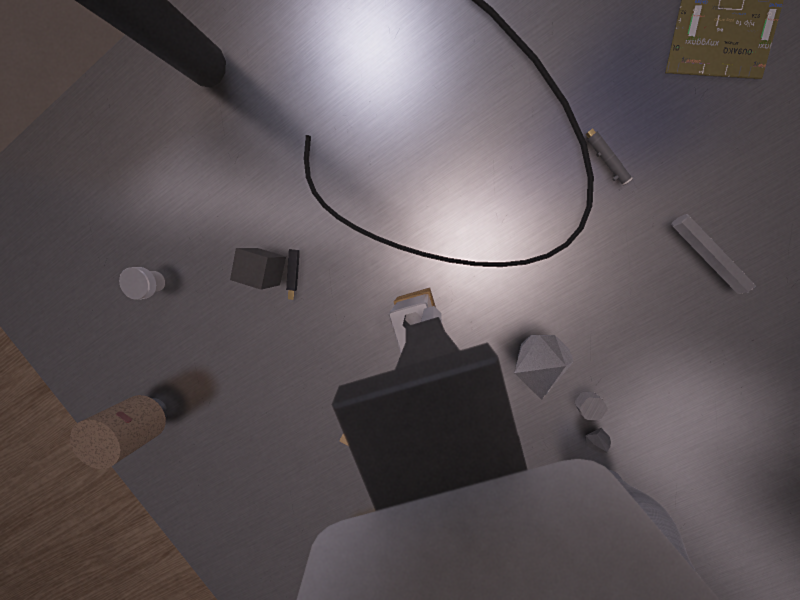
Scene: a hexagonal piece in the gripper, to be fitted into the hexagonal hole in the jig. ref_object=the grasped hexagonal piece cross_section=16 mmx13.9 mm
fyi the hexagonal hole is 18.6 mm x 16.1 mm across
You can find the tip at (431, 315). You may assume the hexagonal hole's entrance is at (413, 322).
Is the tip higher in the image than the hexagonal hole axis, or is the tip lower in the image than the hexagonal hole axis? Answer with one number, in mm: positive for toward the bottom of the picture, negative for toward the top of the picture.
-8.0
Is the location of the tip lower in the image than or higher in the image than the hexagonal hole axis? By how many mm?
higher, 8.0 mm
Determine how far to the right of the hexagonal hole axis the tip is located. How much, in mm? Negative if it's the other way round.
14.9
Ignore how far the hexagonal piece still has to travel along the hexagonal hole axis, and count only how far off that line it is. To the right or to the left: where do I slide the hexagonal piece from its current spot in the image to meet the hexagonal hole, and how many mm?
To the left, 14.9 mm
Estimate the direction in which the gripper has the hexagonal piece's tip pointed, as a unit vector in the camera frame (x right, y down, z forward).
[0.09, -0.17, 0.98]
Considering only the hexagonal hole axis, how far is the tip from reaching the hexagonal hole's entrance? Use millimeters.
Unclear when looking along the axis: about 1 to 28 mm. A side view would help.
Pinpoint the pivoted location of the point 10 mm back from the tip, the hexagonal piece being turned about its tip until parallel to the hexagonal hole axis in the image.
(431, 318)
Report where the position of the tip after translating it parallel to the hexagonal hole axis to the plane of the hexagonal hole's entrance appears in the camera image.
(431, 313)
